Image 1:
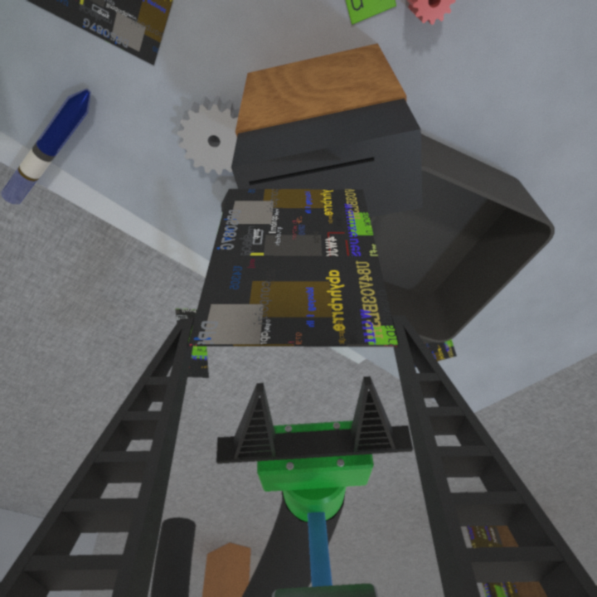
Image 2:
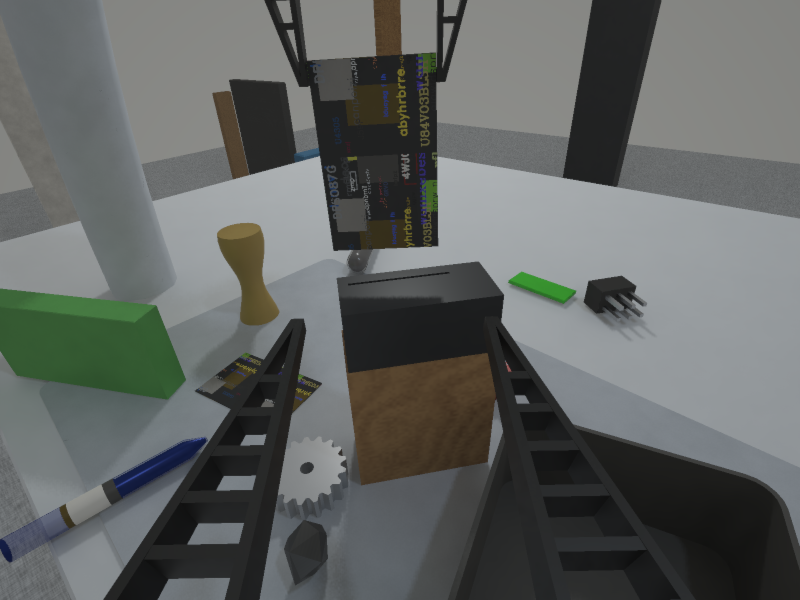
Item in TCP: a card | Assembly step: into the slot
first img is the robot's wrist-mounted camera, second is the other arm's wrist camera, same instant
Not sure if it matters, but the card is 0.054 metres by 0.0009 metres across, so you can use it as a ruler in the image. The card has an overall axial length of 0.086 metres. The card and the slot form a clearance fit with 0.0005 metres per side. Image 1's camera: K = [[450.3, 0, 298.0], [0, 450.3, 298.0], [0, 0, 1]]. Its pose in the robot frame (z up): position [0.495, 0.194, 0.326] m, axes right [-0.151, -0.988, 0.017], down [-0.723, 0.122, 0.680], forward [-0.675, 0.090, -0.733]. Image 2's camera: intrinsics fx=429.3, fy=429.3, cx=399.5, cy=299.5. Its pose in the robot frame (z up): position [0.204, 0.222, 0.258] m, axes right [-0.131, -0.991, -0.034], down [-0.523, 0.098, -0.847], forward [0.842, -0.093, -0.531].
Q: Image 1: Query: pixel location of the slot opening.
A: (310, 171)
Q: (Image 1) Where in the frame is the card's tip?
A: (295, 190)
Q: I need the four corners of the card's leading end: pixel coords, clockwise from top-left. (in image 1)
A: (232, 188), (359, 189), (359, 191), (232, 190)
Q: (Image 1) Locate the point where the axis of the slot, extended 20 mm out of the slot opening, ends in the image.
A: (312, 195)
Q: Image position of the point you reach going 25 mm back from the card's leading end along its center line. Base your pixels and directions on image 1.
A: (295, 222)
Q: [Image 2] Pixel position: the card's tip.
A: (385, 248)
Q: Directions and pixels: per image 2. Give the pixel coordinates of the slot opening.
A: (399, 278)
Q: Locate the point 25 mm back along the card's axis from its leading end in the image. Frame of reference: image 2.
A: (381, 200)
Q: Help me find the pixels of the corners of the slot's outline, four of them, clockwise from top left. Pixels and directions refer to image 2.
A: (348, 283), (448, 271), (449, 273), (348, 285)
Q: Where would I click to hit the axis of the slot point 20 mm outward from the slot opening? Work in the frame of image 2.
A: (398, 244)
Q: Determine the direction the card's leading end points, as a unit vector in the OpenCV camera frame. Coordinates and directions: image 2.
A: [0.06, 0.87, 0.50]
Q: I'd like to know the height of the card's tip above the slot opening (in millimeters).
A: 17.3
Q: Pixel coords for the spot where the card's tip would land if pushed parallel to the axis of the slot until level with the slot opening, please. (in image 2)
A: (387, 278)
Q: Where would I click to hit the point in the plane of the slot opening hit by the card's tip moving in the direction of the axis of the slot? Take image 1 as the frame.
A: (295, 169)
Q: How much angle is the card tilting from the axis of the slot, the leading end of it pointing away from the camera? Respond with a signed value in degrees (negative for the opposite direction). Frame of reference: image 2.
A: -2
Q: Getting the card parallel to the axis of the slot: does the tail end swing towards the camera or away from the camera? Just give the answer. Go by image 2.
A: towards
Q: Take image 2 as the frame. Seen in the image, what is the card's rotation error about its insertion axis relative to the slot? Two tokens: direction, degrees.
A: clockwise 12
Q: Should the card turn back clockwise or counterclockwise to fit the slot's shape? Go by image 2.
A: counterclockwise
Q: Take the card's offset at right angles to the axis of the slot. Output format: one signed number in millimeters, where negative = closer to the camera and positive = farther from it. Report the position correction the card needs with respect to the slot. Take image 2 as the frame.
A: -1.2
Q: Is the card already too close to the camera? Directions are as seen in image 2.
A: No
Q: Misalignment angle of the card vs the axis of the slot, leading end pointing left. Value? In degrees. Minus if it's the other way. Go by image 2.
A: -1
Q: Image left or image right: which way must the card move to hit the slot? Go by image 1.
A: Image right
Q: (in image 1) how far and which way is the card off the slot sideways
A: 6.5 mm left
